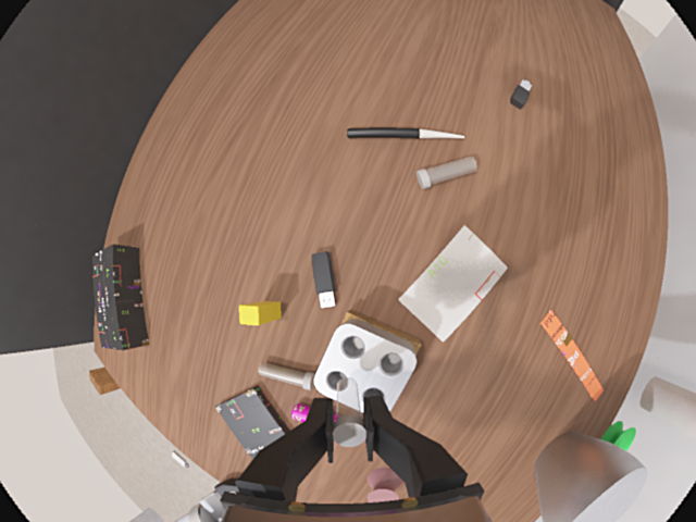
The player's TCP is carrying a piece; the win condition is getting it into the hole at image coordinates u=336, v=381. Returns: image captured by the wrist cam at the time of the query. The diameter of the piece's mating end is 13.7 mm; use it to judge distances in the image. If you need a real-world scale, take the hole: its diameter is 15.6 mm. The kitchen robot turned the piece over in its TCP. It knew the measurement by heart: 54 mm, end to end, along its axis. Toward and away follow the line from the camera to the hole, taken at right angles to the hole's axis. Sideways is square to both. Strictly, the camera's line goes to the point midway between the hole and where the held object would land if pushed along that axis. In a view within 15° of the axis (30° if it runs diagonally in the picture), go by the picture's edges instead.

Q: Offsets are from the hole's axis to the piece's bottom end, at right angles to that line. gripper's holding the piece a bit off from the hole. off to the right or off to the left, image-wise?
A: to the right

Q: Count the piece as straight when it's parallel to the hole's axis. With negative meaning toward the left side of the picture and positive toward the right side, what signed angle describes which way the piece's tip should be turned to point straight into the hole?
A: +13°

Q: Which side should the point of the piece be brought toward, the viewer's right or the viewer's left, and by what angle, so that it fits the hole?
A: The viewer's right, 13°

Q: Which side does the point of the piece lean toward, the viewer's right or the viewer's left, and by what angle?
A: The viewer's left, 13°

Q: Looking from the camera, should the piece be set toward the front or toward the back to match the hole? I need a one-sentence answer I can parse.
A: It should be set toward the back.

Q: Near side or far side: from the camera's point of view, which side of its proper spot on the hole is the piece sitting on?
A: Near side

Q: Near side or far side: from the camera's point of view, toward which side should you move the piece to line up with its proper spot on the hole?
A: Far side
